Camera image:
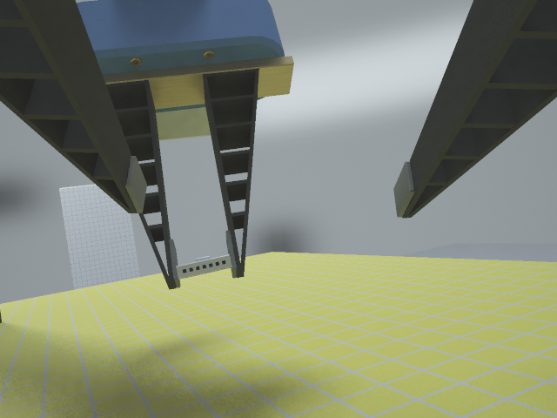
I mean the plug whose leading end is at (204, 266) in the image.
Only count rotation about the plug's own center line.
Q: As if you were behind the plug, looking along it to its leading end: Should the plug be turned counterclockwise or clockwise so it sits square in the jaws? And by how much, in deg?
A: 3.0 degrees counterclockwise
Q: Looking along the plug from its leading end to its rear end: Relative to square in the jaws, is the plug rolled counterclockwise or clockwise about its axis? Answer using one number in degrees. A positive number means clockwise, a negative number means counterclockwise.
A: -3.0
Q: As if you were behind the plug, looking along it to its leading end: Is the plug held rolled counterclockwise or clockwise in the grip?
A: Clockwise
